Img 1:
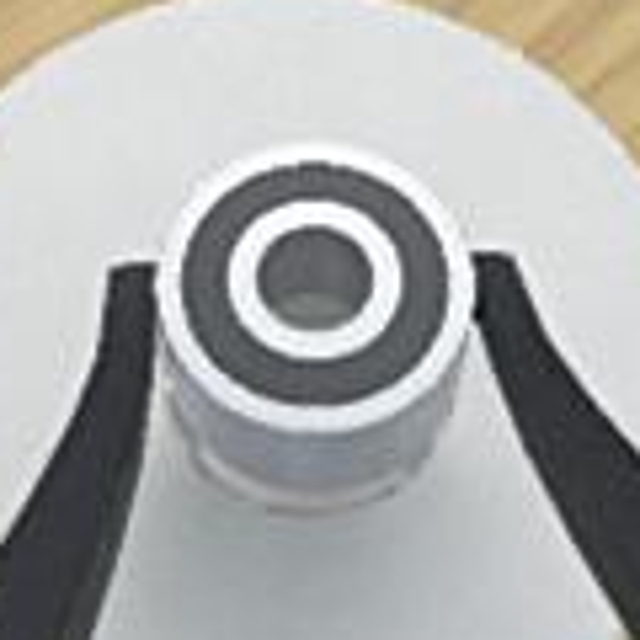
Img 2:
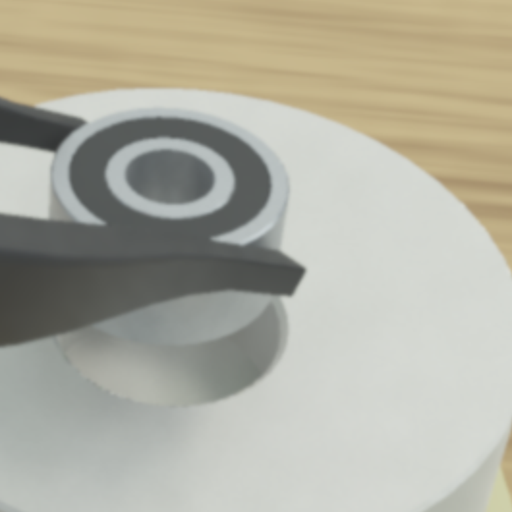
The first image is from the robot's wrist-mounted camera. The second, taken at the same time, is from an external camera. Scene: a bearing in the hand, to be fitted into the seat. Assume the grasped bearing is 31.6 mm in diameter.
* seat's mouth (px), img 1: [308, 363]
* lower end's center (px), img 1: [314, 345]
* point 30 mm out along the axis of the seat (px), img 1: [317, 241]
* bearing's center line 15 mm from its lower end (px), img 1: [314, 279]
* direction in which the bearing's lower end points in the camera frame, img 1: [0.02, 0.65, 0.76]
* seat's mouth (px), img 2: [168, 318]
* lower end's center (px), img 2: [161, 266]
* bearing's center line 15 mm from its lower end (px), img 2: [169, 179]
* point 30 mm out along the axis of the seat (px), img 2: [186, 154]
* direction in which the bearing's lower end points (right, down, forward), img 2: [-0.04, 0.76, 0.65]
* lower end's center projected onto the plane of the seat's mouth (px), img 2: [154, 327]
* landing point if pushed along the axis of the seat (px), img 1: [310, 388]
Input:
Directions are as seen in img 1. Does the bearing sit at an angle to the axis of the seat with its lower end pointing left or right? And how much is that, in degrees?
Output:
right, 2 degrees
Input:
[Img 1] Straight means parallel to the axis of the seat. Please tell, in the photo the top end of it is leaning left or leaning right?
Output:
left
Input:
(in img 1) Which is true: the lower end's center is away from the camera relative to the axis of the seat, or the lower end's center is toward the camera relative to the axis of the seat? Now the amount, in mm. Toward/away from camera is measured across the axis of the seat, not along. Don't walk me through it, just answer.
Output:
toward, 2.9 mm
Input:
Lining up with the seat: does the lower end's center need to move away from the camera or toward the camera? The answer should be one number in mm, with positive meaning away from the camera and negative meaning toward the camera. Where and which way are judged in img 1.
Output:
2.9
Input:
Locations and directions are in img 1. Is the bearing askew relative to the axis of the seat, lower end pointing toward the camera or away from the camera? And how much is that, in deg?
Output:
toward, 1 degree
